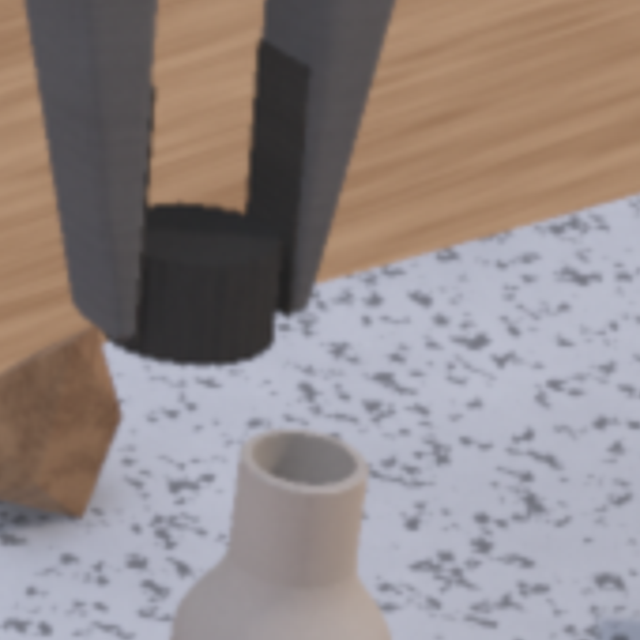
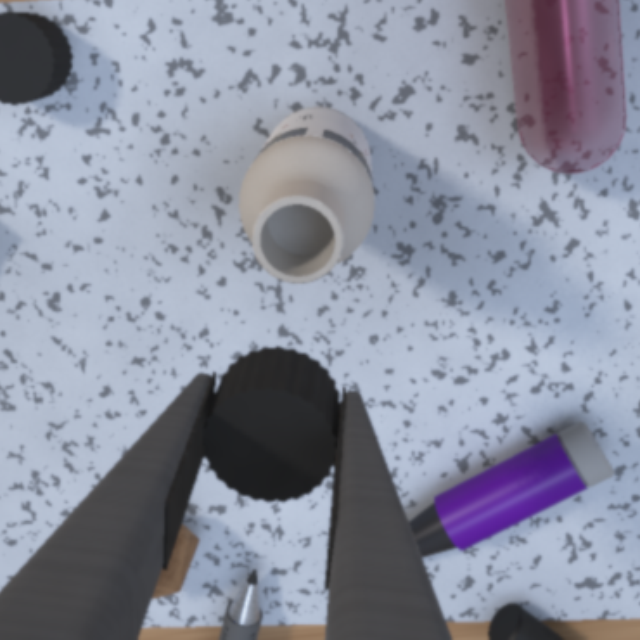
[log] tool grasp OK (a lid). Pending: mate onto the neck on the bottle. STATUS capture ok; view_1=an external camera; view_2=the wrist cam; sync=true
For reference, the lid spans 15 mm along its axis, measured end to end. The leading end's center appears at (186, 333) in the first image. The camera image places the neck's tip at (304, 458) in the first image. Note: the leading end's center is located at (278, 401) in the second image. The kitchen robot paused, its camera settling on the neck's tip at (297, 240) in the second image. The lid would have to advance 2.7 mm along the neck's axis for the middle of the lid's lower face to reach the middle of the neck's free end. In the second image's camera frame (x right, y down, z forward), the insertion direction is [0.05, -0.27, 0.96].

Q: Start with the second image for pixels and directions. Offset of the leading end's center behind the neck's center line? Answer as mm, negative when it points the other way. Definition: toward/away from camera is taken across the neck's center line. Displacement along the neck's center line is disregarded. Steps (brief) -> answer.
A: The second image: leading end at (278, 401), neck at (297, 240)
The first image: leading end at (186, 333), neck at (304, 458)
Let g be the gap along the axis, d the offset away from the second image's camera, and s the offset to the right in the second image
s ≈ 3.0 mm
In the second image it looks 30.9 mm out along the axis: 0.29 g + 0.96 d - 0.03 s = 30.9
In the first image it looks 14.6 mm out along the axis: 0.88 g + 0.41 d - 0.23 s = 14.6
Solving: g = 2.7 mm, d = 31.5 mm
Answer: 31.5

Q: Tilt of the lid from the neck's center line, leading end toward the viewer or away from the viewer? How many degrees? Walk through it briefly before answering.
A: If it were straight, the lid would be seen about 28° from end-on
It's seen about 34° from end-on
Its tail end leans 34 - 28 = 6° away from the viewer, so its leading end points toward the viewer
Answer: Toward, 6 degrees
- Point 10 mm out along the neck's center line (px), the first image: (312, 391)
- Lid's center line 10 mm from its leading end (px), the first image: (191, 264)
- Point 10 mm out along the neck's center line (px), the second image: (293, 257)
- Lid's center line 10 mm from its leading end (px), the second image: (272, 431)
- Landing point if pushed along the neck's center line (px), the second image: (279, 394)
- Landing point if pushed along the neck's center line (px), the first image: (184, 350)

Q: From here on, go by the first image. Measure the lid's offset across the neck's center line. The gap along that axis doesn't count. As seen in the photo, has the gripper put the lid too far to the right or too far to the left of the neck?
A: It has put it too far to the left.

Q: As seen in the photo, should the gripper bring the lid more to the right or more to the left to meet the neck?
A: It should bring it more to the right.
